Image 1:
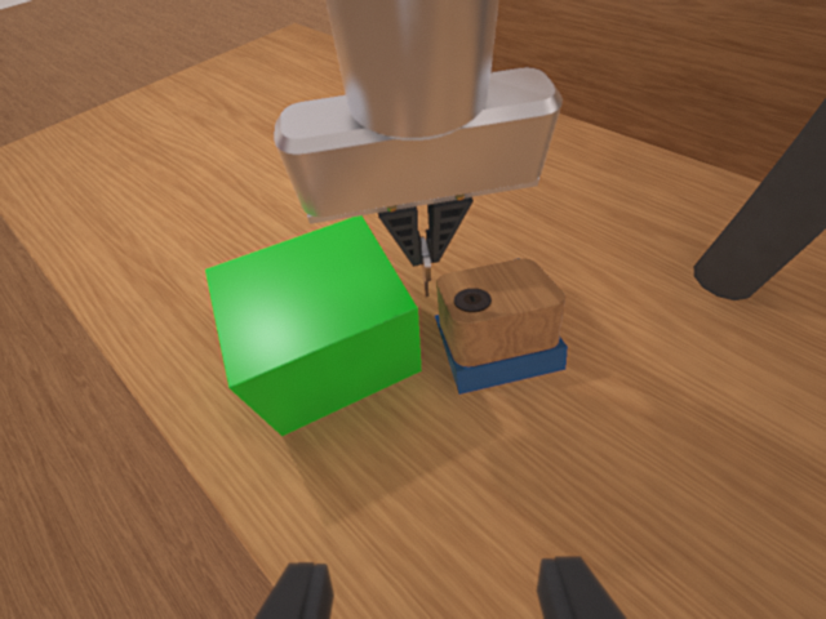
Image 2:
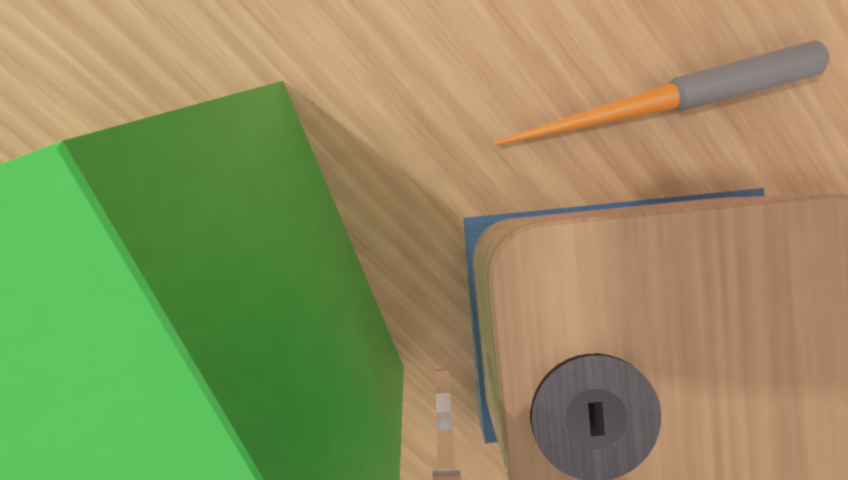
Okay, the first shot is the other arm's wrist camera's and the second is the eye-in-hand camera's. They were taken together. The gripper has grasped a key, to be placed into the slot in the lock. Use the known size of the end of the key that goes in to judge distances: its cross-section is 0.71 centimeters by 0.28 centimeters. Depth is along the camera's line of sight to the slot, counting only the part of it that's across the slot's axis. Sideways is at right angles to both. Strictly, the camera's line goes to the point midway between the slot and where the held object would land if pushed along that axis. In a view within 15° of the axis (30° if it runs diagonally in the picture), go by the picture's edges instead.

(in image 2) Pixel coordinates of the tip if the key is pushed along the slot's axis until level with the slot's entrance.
[442, 370]
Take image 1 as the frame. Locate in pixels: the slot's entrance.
[472, 298]
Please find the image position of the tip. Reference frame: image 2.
[442, 373]
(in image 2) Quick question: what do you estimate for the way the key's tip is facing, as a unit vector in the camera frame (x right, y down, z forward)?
[0.01, -0.41, 0.91]
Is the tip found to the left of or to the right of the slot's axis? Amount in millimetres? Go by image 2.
Left, 25.3 mm
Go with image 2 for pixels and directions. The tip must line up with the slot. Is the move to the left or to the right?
Right
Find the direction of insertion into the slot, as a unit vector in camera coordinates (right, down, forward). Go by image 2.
[0.02, -0.05, 1.00]
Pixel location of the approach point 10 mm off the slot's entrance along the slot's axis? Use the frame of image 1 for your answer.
[472, 287]
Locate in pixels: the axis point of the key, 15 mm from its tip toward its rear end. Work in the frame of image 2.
[444, 427]
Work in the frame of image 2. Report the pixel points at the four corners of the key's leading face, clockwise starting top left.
[435, 369], [448, 369], [448, 377], [435, 377]
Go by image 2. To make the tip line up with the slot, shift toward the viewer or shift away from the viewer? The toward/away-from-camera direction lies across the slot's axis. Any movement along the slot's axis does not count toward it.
Away
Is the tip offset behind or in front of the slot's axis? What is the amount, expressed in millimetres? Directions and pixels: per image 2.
In front, 23.1 mm
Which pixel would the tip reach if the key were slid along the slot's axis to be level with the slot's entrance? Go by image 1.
[426, 297]
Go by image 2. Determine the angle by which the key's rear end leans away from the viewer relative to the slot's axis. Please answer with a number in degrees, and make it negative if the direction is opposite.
20
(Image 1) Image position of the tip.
[426, 295]
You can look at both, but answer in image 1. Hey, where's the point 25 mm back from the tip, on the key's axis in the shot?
[425, 276]
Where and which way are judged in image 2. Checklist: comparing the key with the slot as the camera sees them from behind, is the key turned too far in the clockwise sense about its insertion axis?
Yes
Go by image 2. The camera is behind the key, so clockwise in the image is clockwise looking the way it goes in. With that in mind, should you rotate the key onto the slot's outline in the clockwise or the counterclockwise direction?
Rotate it in the counterclockwise direction.
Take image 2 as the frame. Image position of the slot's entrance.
[596, 418]
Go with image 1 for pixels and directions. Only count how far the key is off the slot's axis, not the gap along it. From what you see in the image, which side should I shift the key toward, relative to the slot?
The right
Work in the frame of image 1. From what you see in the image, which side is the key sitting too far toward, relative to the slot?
The left
